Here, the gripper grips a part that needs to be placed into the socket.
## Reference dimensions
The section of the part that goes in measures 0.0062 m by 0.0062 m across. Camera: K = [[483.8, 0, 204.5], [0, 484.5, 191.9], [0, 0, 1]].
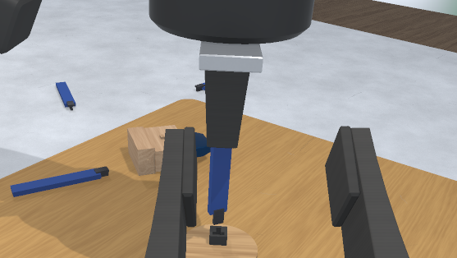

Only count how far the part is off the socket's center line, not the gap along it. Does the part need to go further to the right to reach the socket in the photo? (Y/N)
Y
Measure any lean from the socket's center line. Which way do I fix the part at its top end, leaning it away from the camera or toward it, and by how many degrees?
Away from the camera, 4.3°
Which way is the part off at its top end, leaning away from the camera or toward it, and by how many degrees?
Toward the camera, 4.3°
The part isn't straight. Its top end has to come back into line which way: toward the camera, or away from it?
away
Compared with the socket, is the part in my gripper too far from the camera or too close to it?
It's too far from the camera.
